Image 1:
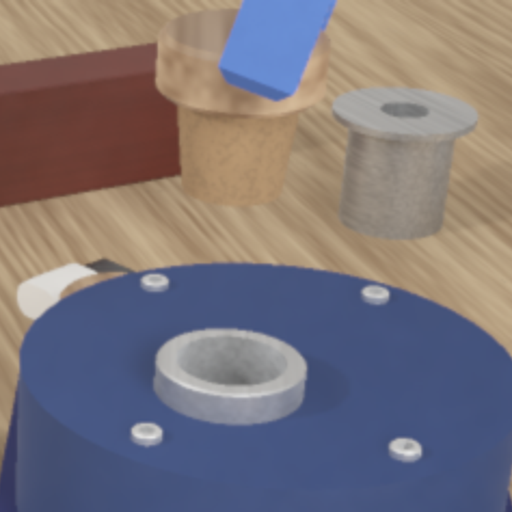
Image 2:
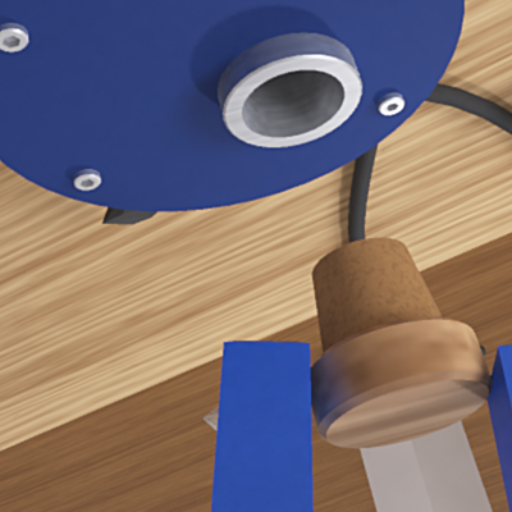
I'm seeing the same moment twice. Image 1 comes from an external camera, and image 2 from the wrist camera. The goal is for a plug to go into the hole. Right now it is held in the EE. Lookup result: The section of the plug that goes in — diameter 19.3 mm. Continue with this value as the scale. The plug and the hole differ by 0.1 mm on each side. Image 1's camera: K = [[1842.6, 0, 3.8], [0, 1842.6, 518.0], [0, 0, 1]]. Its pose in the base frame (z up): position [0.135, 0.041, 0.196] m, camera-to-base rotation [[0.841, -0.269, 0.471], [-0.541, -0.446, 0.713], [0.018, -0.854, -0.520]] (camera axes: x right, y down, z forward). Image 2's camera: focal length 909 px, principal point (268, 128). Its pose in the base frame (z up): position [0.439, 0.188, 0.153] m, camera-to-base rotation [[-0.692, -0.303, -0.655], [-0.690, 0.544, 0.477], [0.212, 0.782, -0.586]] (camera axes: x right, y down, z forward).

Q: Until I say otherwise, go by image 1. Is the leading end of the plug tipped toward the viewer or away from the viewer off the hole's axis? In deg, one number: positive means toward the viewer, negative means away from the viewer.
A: -0.2
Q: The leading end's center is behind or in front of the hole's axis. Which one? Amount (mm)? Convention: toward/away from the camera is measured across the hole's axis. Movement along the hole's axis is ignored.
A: In front, 3.4 mm
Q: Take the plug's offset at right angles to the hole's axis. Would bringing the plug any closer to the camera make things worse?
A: Yes
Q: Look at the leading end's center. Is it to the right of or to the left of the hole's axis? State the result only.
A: Left
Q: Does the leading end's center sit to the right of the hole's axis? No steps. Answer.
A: No
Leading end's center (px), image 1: (231, 187)
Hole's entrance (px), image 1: (231, 360)
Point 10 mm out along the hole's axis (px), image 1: (236, 308)
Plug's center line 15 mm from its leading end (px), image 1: (239, 99)
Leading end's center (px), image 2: (359, 263)
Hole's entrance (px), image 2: (293, 105)
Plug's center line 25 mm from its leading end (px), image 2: (406, 410)
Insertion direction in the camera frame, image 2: [-0.21, -0.78, 0.59]
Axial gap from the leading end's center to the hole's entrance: 33.0 mm
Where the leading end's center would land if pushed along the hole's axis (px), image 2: (311, 109)
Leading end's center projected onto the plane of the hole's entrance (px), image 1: (216, 367)
